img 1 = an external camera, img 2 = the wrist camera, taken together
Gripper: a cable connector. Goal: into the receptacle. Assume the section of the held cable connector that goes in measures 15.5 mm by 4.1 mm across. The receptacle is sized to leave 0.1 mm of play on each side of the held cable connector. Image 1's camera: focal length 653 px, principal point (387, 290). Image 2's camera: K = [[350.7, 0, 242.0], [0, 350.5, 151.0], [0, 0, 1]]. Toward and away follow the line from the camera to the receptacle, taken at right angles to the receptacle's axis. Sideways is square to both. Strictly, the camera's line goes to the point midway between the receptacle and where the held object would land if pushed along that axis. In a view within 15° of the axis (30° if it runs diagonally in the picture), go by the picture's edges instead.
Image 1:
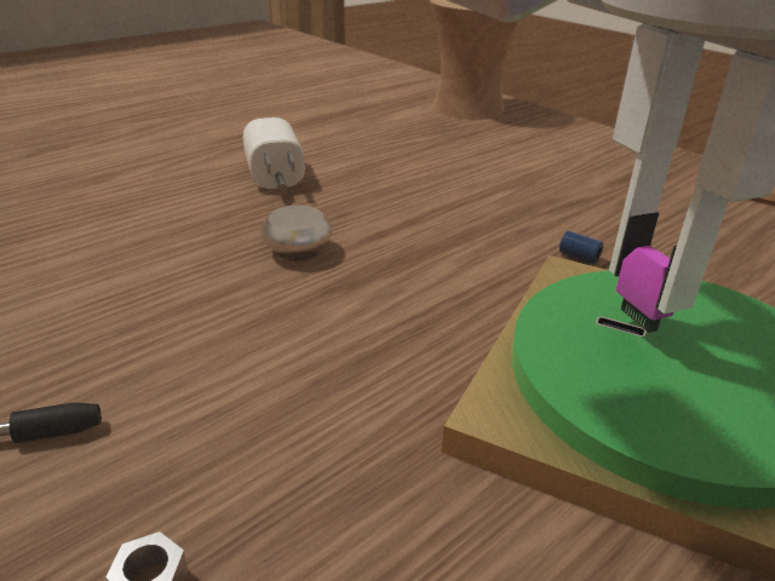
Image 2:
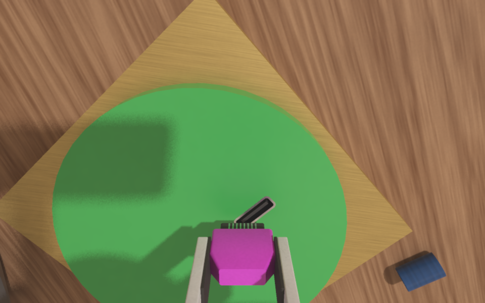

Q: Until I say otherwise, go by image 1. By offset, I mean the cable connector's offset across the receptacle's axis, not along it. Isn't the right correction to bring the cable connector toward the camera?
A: No
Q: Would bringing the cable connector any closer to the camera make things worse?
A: Yes
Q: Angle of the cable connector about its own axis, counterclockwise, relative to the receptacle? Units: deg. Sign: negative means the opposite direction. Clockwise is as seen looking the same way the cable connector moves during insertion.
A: -42
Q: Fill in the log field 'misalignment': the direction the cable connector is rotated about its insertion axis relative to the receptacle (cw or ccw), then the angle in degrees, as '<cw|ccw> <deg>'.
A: cw 42
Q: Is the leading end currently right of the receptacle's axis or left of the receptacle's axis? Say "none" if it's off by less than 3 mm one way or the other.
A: right
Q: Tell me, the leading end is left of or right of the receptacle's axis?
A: right
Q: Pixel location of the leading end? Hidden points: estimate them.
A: (638, 319)
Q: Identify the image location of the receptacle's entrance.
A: (620, 326)
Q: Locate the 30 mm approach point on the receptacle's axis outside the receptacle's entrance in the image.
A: (640, 253)
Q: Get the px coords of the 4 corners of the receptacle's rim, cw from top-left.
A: (599, 317), (644, 329), (642, 336), (597, 323)
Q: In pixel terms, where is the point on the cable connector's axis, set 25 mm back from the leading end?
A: (656, 257)
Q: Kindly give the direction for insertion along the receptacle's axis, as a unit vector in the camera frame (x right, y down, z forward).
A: [-0.03, 0.84, 0.54]
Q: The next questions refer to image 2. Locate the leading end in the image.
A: (242, 227)
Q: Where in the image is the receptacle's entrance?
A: (254, 213)
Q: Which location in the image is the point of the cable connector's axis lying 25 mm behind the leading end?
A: (242, 276)
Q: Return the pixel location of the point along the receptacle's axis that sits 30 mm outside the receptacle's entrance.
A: (256, 268)
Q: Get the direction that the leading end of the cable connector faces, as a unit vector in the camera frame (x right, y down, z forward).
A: [0.00, -0.37, 0.93]
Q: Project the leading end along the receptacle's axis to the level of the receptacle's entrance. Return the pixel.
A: (242, 219)
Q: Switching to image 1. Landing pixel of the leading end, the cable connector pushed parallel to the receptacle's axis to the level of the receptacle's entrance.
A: (634, 331)
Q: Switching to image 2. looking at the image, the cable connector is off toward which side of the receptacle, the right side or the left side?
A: the left side
